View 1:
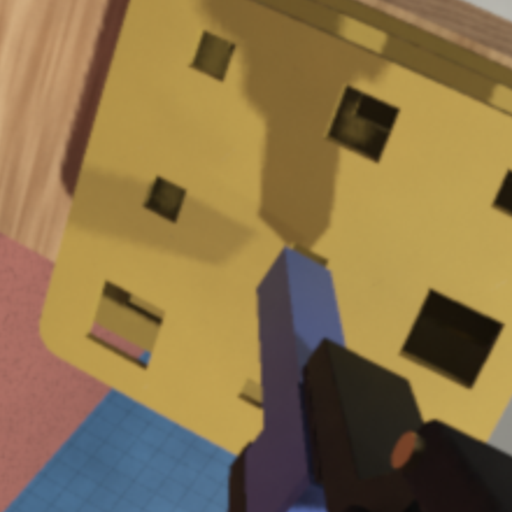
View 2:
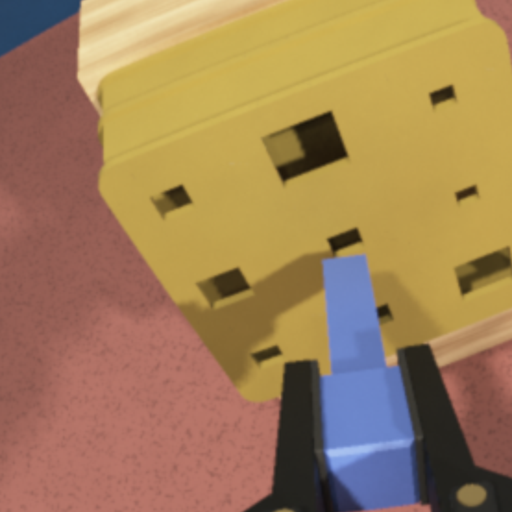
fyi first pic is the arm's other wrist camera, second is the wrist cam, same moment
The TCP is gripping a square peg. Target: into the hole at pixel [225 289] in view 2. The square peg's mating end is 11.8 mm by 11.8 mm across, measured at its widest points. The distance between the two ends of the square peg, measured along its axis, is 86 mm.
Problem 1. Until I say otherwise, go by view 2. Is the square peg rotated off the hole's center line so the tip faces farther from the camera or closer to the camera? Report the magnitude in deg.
22° farther

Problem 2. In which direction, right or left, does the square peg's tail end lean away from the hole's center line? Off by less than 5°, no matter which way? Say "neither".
Left

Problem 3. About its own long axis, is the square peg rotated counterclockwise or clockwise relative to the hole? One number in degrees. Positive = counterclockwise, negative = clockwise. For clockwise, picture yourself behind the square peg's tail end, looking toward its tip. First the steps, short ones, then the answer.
Across its tip, its midline runs from (327, 277) to (365, 272)
Matched to the hole, that would run from (328, 280) to (364, 269)
So it's rolled about 12° clockwise
Answer: -12

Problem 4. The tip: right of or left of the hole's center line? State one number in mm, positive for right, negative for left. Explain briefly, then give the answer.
Tip at (346, 275), hole at (225, 289)
Gap along the axis ≈ 11.9 mm
Pushed straight in, it lands at (336, 245)
Its miss has a component of 118.6 px right
Scale that way ≈ 3.48 px/mm
Offset = 118.6 / 3.48 = 34.1 mm
Answer: 34.1

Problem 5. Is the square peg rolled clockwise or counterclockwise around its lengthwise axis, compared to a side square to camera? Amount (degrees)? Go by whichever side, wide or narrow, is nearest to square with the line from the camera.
0°

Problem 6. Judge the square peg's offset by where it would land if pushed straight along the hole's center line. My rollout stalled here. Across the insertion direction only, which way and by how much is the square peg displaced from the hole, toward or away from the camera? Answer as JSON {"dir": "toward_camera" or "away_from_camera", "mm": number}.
{"dir": "toward_camera", "mm": 6.1}
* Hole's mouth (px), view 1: (361, 123)
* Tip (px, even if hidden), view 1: (293, 277)
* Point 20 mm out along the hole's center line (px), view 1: (333, 146)
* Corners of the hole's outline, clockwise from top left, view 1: (344, 83), (400, 109), (378, 164), (323, 138)
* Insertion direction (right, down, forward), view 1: [0.35, -0.27, 0.90]
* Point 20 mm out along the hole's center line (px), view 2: (235, 341)
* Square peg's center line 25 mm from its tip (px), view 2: (352, 320)
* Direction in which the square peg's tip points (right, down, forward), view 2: [-0.04, -0.35, 0.94]
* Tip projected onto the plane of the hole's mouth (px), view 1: (310, 259)

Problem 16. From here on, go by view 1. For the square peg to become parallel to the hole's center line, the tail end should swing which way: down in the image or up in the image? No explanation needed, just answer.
Up

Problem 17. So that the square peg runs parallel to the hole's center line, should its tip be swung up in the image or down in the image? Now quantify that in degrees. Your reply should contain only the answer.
4° down
